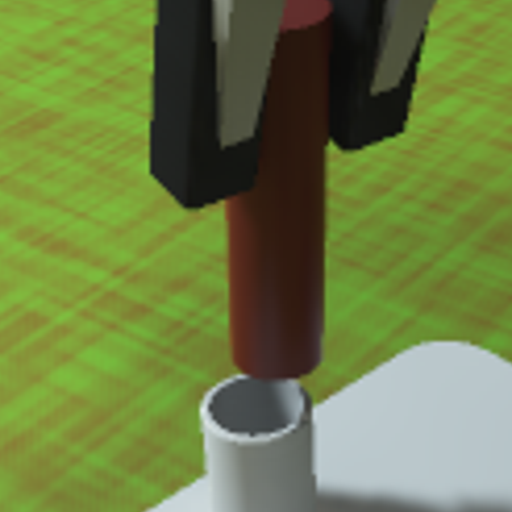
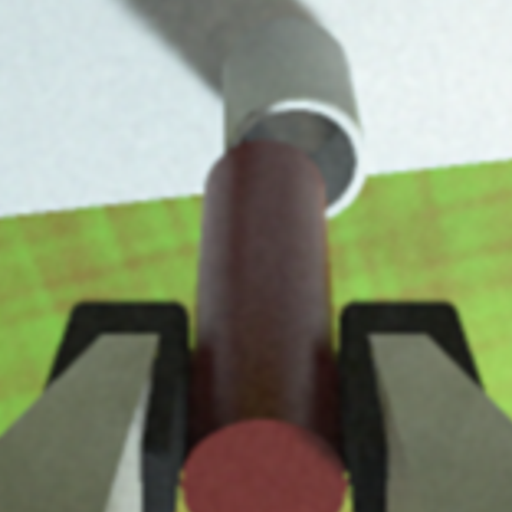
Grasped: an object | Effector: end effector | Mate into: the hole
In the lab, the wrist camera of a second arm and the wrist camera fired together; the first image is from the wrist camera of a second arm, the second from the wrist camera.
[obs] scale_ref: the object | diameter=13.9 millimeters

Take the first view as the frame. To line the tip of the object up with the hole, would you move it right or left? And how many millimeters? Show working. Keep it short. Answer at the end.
Tip at [276, 352], hole at [256, 405]
Gap along the axis ≈ 8.3 mm
Pushed straight in, it lands at [279, 396]
Its miss has a component of 23.6 px right
Scale that way ≈ 6.55 px/mm
Offset = 23.6 / 6.55 = 3.6 mm
So: left, 3.6 mm

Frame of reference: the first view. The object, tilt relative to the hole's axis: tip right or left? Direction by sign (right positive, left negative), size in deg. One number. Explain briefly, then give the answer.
Tip at [276, 352]
30 mm back along its center line: [275, 175]
If it were straight, that would be at [266, 174]
The difference has a component of 9.5 px right
At about 7.4 px/mm, that's 9.5 / 7.4 = 1.3 mm
Its rear end leans asin(1.3 / 30) = 2° that way, so its tip points left
So: -2
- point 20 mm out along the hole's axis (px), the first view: [248, 296]
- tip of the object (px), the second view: [264, 195]
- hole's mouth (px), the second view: [295, 164]
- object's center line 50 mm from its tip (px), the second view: [264, 460]
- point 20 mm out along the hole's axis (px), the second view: [304, 251]
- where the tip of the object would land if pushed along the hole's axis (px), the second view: [262, 161]

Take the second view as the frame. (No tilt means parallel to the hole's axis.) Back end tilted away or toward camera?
toward
